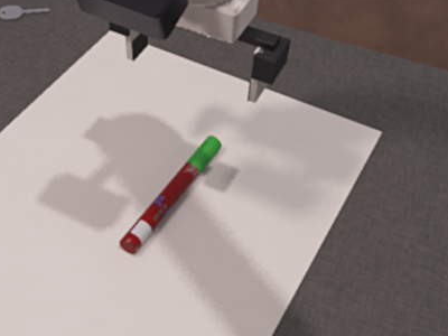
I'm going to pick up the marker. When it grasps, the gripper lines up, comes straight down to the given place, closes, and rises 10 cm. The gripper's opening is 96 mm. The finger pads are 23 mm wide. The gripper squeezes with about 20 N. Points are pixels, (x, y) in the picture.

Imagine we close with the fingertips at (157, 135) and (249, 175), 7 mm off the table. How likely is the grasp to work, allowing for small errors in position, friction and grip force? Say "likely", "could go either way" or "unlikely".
likely
